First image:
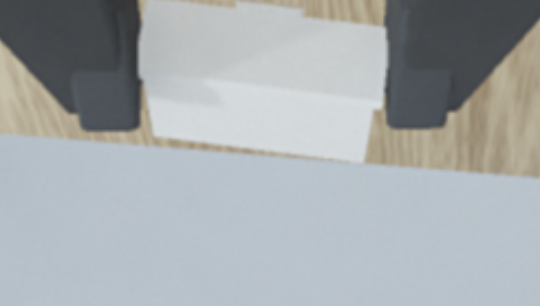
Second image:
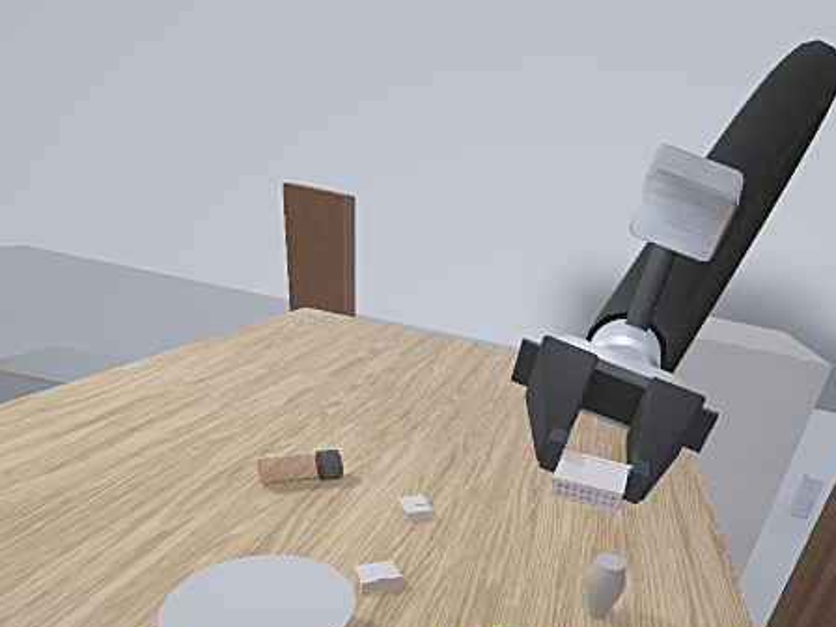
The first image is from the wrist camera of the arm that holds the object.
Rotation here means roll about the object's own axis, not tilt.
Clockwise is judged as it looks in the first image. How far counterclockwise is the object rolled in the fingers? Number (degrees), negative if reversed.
-8
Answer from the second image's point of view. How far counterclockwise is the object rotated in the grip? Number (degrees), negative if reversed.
8
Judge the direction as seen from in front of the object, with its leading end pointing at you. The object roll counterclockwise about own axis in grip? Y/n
yes
